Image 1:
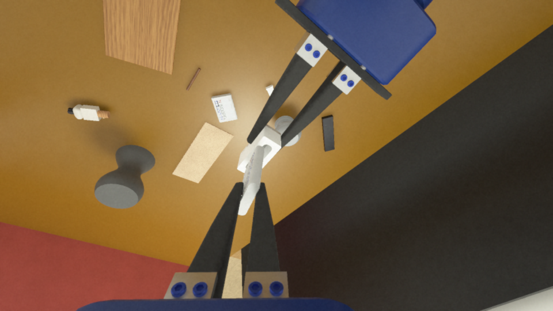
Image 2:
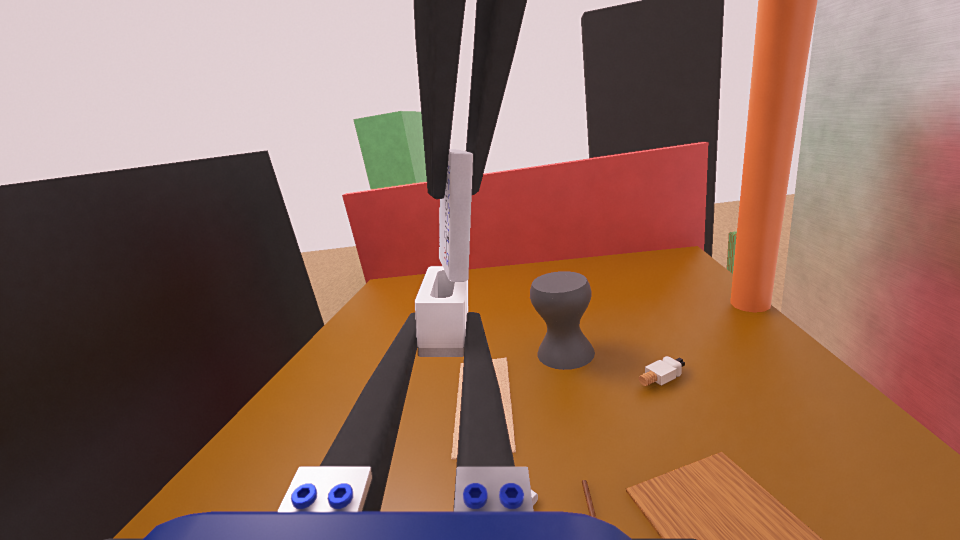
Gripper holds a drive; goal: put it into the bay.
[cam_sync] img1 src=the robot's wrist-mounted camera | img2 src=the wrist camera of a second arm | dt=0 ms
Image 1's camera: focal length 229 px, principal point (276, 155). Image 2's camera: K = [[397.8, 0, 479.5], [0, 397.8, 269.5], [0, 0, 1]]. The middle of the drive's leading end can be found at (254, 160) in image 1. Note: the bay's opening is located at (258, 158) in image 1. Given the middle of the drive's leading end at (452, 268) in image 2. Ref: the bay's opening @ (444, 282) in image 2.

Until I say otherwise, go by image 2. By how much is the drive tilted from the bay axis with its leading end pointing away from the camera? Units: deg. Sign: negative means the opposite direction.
1
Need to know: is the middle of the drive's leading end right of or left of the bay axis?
Right
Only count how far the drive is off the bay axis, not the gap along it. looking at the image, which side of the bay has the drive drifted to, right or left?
right
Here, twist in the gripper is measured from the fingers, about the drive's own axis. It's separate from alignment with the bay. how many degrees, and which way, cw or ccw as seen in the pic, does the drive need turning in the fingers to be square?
22° ccw
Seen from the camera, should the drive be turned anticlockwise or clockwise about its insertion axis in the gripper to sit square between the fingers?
Anticlockwise
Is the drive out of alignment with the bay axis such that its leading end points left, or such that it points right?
Left
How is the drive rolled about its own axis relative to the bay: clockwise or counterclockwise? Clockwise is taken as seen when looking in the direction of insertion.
Counterclockwise
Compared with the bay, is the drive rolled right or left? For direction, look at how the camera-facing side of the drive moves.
Right
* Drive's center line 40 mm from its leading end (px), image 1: (248, 191)
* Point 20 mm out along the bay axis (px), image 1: (256, 172)
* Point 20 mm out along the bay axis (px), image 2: (443, 238)
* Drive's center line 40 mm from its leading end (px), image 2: (454, 175)
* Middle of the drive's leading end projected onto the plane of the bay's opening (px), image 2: (452, 282)
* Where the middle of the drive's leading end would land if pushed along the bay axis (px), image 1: (255, 156)
